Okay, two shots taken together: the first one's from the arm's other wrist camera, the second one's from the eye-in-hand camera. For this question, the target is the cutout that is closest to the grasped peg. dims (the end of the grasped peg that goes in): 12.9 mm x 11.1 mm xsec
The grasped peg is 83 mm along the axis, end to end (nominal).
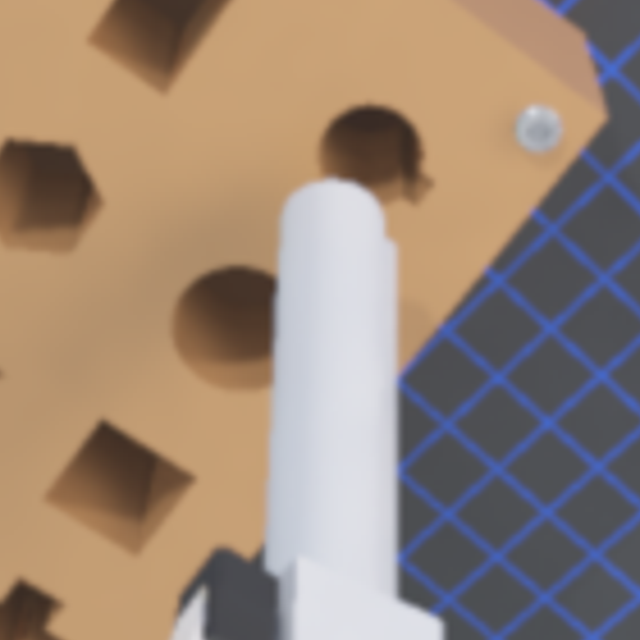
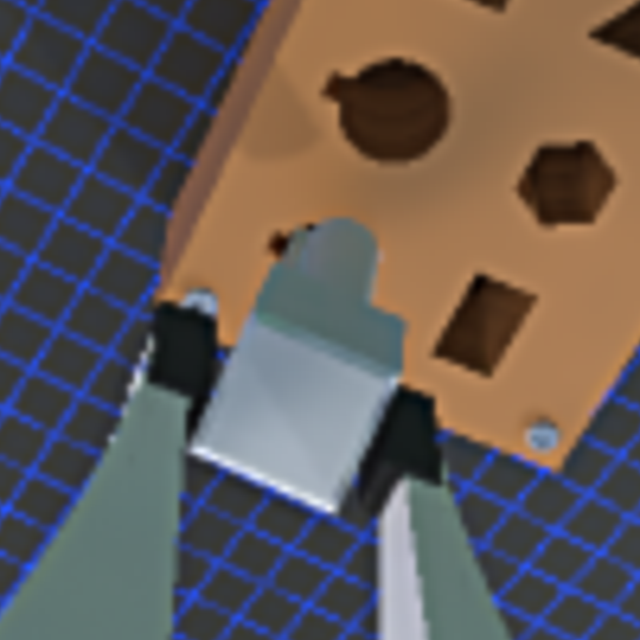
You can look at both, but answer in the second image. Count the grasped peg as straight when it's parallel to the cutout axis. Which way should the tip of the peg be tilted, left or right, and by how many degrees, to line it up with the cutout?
Left, 3.6 degrees
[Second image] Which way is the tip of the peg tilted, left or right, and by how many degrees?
Right, 3.6 degrees
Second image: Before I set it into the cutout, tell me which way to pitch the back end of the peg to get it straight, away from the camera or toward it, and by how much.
Away from the camera by 18.2°
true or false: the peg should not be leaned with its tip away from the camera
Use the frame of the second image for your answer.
true
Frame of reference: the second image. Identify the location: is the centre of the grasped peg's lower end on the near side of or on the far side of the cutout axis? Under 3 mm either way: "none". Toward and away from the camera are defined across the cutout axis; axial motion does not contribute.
near side
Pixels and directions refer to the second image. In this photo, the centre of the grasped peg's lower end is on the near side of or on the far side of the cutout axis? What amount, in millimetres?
5.3 mm to the near side
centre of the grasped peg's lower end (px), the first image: (332, 221)
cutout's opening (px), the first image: (370, 155)
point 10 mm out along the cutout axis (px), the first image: (370, 186)
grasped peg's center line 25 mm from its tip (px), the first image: (328, 380)
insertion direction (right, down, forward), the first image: [0.00, -0.51, 0.86]
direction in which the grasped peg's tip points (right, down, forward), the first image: [0.00, -0.76, 0.65]
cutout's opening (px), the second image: (317, 259)
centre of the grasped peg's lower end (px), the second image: (340, 256)
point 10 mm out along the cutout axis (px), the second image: (317, 293)
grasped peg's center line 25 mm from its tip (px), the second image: (329, 291)
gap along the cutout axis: 8.5 mm
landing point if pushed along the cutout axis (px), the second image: (339, 228)
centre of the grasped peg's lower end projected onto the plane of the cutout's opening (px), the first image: (333, 194)
